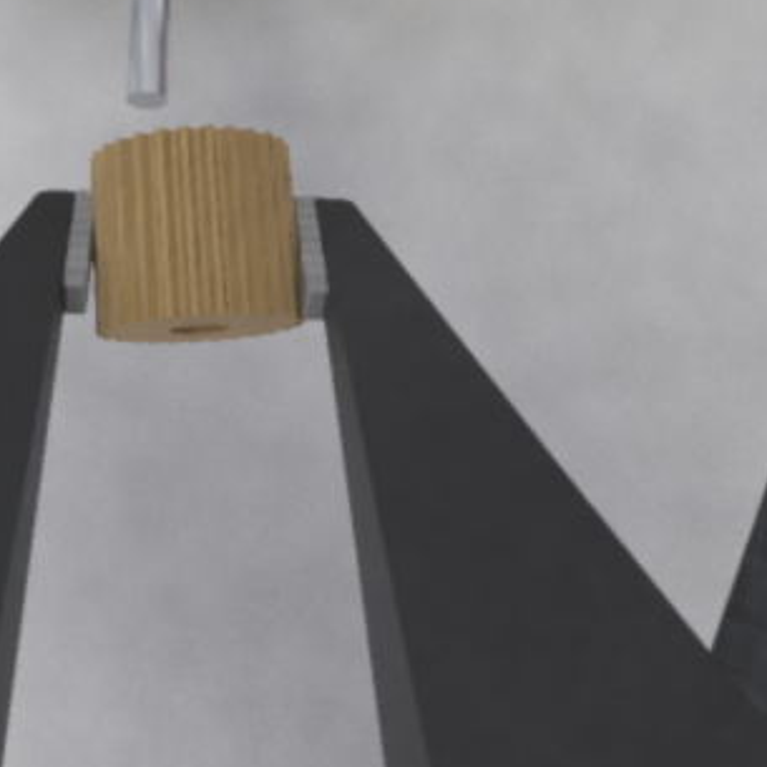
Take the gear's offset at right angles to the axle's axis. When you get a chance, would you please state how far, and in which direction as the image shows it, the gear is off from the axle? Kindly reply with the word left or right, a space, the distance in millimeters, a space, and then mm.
right 5.3 mm
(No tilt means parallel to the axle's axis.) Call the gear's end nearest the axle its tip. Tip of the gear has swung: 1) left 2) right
1
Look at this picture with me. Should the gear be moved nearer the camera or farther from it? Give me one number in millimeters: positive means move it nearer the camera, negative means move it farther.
-3.9 mm
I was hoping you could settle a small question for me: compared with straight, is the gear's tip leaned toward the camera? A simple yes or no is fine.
Yes
